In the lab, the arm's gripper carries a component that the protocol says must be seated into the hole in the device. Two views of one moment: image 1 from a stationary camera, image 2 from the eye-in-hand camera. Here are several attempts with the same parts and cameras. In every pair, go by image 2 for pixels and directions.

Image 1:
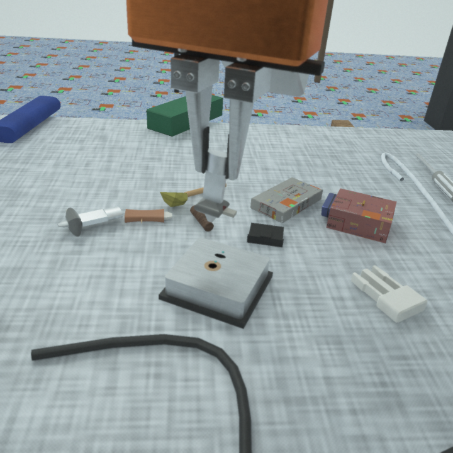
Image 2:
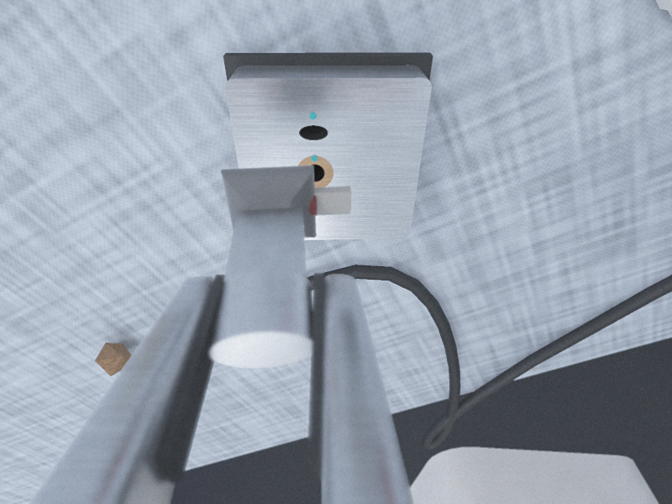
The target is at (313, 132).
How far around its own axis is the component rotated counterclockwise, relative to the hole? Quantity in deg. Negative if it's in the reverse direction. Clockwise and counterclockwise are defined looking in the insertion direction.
0
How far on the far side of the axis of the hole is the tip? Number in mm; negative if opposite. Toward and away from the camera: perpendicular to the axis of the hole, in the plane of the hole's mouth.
2
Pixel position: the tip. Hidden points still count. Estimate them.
(273, 178)
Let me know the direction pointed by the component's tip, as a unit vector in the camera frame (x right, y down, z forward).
[-0.09, -0.62, 0.78]
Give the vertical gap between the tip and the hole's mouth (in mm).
27

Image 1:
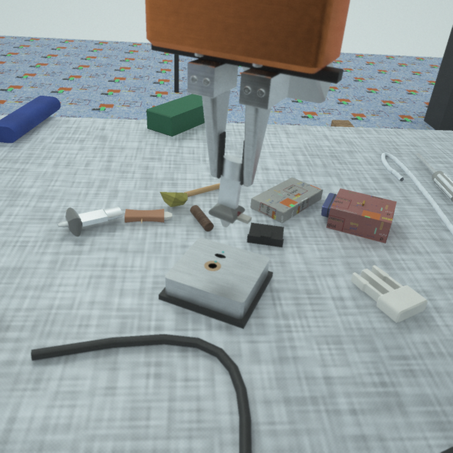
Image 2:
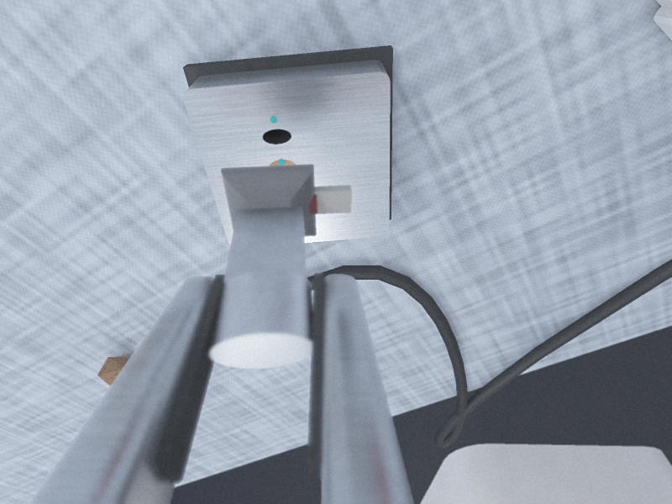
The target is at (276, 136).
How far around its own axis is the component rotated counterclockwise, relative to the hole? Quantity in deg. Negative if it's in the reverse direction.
-4
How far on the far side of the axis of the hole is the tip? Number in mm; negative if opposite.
-1
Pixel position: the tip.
(274, 176)
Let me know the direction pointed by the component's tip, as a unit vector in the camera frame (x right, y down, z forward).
[-0.09, -0.63, 0.77]
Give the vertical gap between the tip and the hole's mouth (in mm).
26

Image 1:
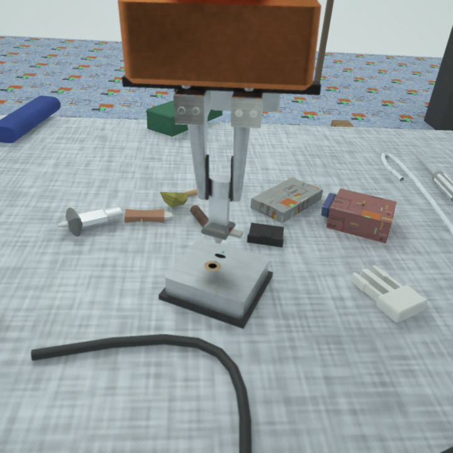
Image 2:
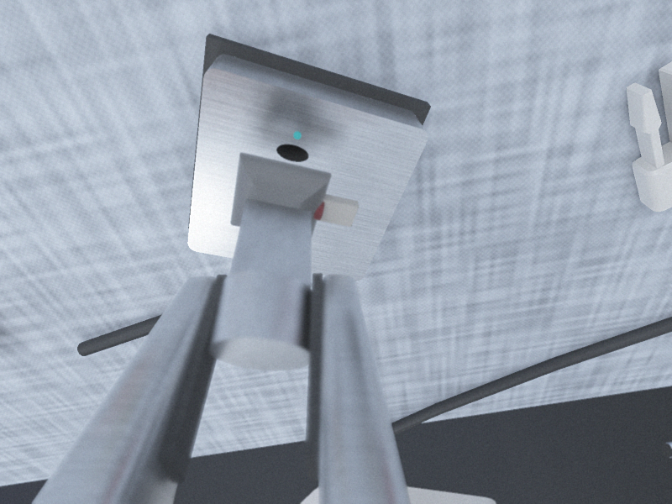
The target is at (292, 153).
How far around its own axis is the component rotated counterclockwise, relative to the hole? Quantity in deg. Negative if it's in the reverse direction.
1
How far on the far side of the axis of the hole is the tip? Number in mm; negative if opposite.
0
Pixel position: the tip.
(282, 170)
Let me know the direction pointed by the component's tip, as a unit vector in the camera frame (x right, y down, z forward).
[-0.05, -0.67, 0.74]
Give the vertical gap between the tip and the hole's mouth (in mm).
11
